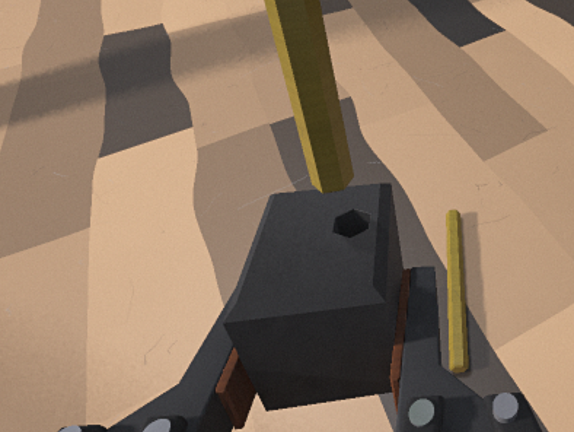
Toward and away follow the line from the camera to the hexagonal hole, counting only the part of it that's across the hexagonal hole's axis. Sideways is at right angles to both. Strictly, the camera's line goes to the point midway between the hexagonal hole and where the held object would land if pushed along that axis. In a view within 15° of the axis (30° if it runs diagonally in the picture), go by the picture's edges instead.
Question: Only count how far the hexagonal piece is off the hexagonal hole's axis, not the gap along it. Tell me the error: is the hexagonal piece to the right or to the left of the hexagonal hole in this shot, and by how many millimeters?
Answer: To the left, 1.9 millimeters
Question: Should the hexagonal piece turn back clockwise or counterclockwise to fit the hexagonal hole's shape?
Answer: counterclockwise
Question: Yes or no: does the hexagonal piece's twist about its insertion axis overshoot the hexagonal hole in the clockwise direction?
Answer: Yes
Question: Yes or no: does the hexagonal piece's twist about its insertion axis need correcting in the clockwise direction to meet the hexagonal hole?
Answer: No
